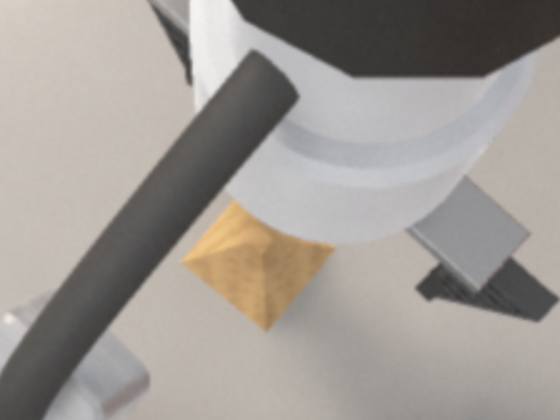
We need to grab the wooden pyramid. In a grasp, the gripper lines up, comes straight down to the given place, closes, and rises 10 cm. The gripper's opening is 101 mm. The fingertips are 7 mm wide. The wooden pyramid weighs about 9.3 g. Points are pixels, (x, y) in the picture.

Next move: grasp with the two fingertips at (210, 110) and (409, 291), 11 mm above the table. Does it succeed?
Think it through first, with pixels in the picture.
Way in: clear.
Between the pads: nothing. They close 10 mm to the side of it.
Answer: No.
